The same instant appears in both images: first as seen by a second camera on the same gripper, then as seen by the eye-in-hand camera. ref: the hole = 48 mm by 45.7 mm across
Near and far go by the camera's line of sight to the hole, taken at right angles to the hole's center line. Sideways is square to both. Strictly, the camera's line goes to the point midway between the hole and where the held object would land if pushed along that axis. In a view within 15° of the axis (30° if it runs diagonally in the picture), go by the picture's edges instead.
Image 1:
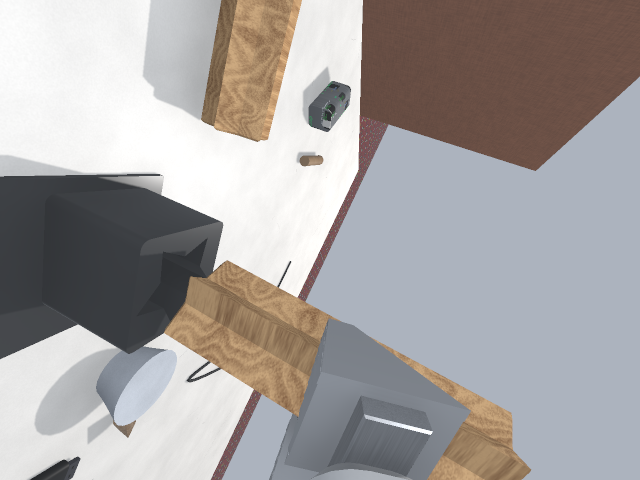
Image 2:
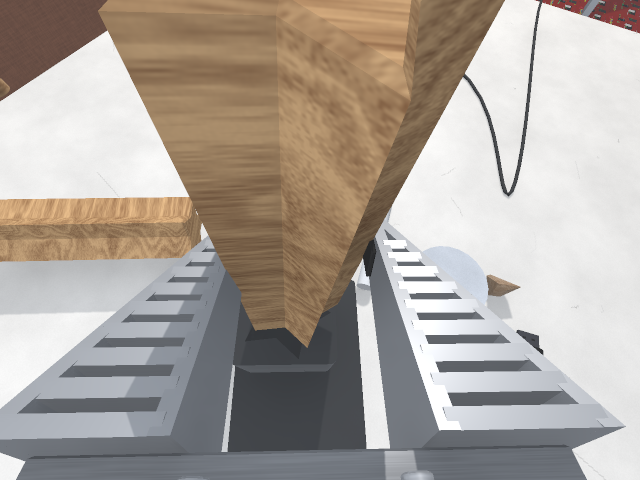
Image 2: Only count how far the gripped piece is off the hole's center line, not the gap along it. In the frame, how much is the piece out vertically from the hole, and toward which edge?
1.8 mm, toward the top edge

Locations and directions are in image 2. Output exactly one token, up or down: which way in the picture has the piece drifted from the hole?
up

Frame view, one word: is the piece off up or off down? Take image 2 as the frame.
up

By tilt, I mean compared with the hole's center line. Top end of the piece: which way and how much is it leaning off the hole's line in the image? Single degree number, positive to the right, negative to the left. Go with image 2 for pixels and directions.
3°

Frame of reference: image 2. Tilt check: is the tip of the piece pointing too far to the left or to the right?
left

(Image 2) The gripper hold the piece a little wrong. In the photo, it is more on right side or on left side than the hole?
Right side
